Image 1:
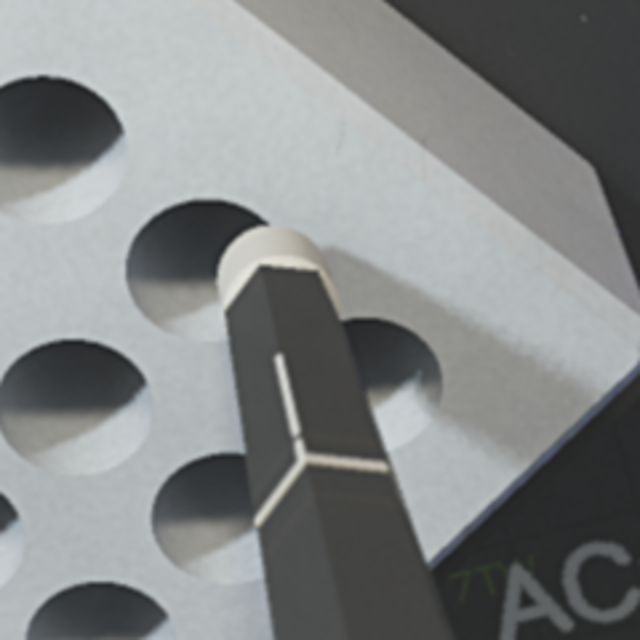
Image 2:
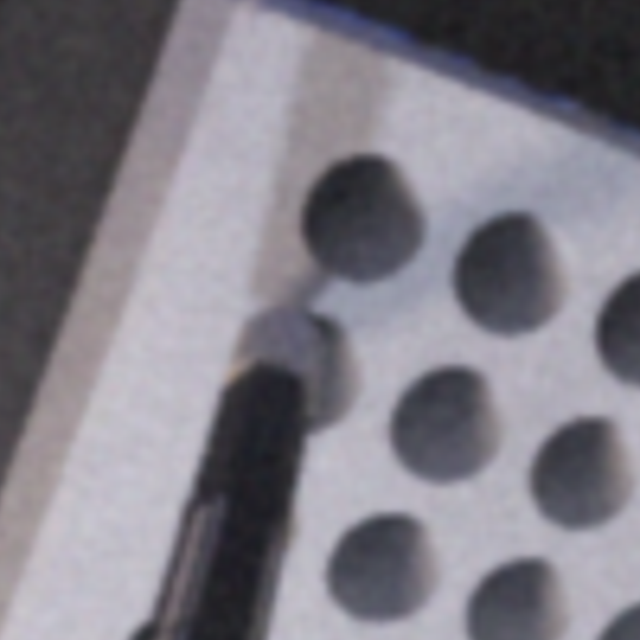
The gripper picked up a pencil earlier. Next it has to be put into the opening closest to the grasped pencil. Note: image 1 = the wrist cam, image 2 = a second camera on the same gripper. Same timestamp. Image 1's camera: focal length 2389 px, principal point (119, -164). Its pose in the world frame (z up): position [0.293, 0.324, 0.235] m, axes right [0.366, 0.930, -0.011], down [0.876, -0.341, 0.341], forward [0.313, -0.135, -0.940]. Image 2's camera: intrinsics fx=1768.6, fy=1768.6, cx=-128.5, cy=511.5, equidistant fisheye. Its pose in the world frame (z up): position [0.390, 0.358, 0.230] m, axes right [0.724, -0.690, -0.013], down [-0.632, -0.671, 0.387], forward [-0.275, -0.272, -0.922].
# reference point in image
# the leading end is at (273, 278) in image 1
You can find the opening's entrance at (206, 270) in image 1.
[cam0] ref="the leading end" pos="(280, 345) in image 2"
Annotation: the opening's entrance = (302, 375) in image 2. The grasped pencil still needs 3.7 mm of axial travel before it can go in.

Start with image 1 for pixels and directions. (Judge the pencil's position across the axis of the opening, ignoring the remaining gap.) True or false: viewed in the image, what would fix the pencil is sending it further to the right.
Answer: False
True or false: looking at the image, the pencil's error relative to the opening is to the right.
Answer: True
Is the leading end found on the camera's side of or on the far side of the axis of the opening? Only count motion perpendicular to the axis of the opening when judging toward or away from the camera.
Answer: camera's side
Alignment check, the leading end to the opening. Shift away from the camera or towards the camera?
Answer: away
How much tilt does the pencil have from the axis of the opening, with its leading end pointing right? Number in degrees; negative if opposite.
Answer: -1.5
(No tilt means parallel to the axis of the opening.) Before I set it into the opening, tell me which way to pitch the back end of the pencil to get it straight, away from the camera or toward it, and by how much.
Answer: Away from the camera by 17.9°
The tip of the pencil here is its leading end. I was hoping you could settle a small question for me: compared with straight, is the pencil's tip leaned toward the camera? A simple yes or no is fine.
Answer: No
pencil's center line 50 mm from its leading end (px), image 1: (324, 478)
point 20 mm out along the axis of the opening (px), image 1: (213, 417)
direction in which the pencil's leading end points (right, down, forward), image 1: [0.01, -0.03, 1.00]
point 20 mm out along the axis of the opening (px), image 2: (352, 449)
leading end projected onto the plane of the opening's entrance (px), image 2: (272, 334)
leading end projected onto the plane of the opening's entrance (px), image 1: (270, 254)
